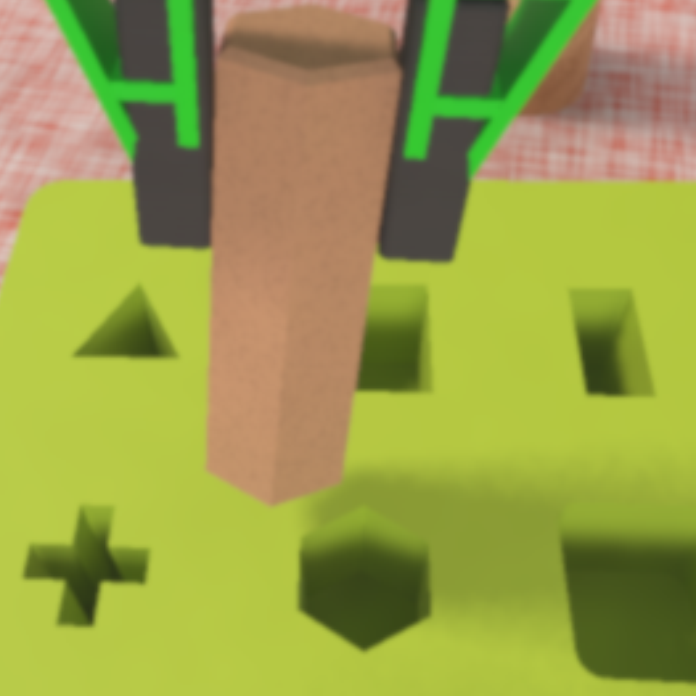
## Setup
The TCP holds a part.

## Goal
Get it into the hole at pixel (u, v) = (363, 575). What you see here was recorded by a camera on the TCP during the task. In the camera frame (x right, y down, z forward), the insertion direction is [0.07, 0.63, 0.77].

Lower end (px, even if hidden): (275, 453)

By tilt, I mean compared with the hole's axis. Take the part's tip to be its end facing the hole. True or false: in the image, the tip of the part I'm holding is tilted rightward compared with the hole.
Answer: False

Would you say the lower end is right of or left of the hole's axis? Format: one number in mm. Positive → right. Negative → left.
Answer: -14
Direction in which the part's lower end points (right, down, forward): [-0.05, 0.82, 0.58]
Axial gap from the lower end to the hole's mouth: 18 mm

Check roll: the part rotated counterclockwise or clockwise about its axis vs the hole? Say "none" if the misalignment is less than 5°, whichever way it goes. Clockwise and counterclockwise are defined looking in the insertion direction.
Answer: none

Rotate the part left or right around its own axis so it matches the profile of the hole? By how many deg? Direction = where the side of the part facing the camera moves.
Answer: 0°
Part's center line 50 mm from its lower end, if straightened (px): (252, 250)
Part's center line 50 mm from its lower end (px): (298, 181)
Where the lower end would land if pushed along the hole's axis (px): (280, 503)

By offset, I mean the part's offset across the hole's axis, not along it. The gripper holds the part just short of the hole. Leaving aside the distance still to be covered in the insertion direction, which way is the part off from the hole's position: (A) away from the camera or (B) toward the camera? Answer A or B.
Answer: A

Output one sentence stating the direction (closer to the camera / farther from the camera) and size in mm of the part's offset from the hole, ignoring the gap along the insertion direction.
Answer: The part is 13 mm farther from the camera.

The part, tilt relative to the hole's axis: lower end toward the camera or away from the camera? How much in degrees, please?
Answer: Toward, 16°

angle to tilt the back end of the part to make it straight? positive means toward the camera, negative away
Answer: +16°
